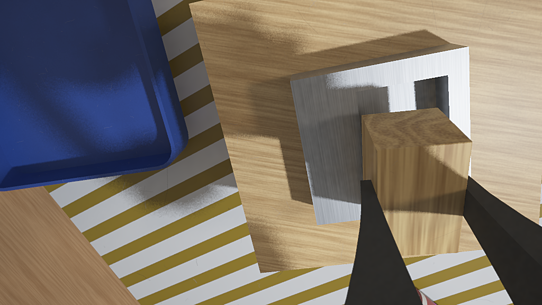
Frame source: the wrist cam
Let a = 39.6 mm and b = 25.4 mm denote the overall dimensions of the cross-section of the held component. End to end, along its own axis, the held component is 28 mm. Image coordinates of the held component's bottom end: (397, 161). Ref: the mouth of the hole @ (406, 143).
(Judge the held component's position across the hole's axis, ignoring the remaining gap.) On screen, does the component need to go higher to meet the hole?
Yes
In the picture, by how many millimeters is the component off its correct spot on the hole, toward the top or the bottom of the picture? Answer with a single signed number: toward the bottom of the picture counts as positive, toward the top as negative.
+5.8 mm
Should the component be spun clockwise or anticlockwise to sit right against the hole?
anticlockwise
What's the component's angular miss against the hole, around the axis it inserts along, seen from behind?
5 degrees clockwise
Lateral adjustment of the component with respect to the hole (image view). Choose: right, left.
Right
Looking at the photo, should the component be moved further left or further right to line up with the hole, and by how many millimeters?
Further right, 3.2 mm
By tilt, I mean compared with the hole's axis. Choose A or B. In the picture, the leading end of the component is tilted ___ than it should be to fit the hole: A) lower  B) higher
B
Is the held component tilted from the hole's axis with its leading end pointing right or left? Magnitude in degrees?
left, 1°
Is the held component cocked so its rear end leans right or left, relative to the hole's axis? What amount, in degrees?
right, 1°
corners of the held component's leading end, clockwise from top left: (361, 114), (437, 107), (430, 203), (363, 207)
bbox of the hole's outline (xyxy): [355, 74, 452, 202]
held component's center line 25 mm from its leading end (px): (417, 200)
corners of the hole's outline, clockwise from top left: (355, 91), (448, 74), (452, 191), (369, 202)
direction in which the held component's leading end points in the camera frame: [0.07, -0.45, 0.89]
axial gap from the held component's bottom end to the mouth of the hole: 3.8 mm
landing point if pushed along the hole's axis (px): (395, 157)
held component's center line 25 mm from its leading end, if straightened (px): (417, 192)
